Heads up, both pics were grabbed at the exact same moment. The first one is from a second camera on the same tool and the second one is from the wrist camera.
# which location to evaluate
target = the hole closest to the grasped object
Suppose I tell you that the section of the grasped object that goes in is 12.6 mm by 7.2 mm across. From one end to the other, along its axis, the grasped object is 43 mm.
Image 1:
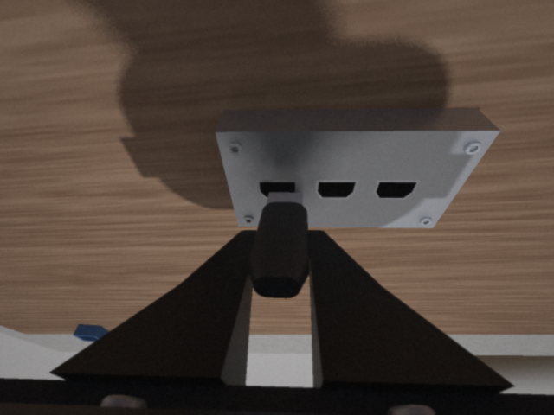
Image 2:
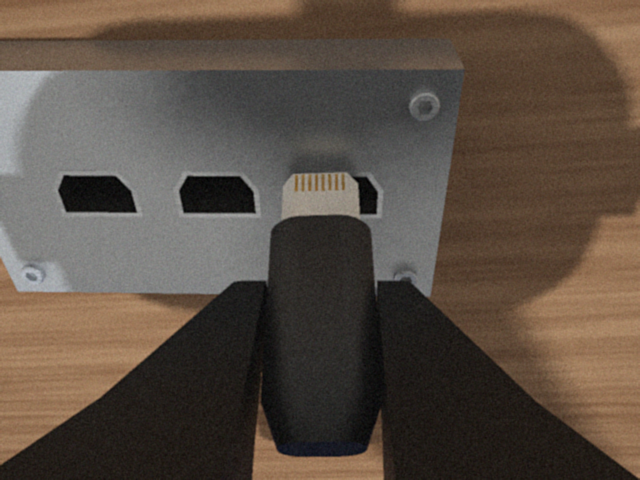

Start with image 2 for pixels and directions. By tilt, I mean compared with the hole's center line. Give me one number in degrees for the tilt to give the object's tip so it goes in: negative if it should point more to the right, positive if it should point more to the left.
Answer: -2.5°

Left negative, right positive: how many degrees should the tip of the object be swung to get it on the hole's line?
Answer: 2.5°

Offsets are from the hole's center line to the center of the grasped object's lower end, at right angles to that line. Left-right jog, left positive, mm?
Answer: -3.4 mm

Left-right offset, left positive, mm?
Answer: 3.4 mm

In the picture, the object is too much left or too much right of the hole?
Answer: Too much left

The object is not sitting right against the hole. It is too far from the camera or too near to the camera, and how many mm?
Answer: Too near to the camera, by 3.3 mm.

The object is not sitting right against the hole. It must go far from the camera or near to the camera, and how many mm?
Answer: Far from the camera, by 3.3 mm.

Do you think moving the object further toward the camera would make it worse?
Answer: Yes

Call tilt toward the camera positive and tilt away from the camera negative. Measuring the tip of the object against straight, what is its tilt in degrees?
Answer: +16.7°

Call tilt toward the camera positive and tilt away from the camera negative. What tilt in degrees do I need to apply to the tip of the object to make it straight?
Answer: -16.7°

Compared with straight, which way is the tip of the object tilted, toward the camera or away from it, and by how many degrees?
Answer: Toward the camera, 16.7°
